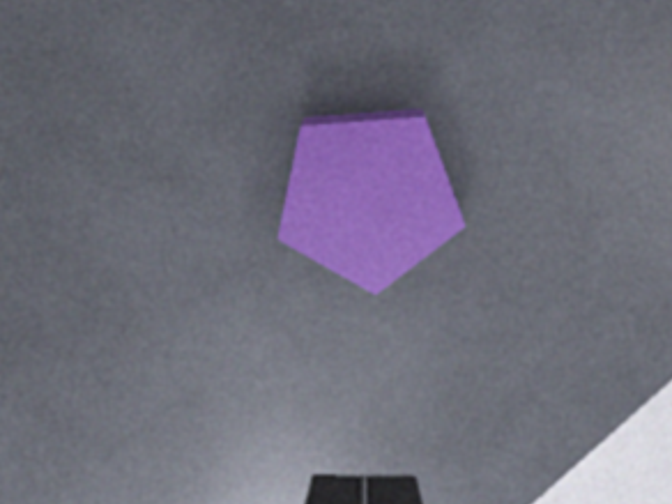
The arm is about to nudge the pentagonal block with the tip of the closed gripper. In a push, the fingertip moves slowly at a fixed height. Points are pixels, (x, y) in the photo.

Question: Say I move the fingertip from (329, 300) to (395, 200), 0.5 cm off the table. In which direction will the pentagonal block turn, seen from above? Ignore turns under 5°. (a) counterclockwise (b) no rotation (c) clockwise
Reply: a
